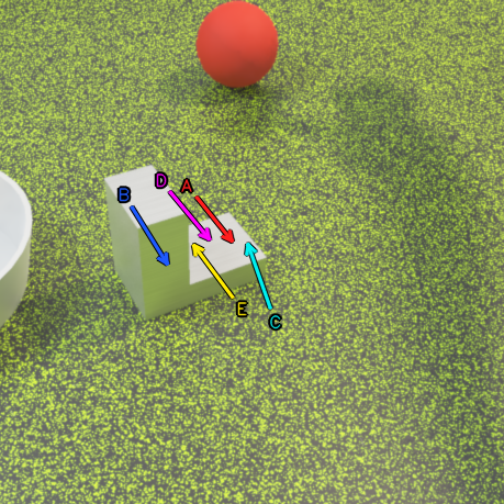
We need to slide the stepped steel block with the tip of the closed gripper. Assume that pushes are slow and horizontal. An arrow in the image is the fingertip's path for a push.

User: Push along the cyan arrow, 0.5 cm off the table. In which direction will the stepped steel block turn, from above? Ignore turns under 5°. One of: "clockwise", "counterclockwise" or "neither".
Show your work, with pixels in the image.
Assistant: The push goes from (270, 307) to (248, 244).
In the image, it goes mostly up.
The center of mass is at (168, 247). Projected to the push's height, it's at (169, 274).
The push's line passes right of the center of mass.
Pushing up, right of the center of mass, turns it counterclockwise.
Answer: counterclockwise
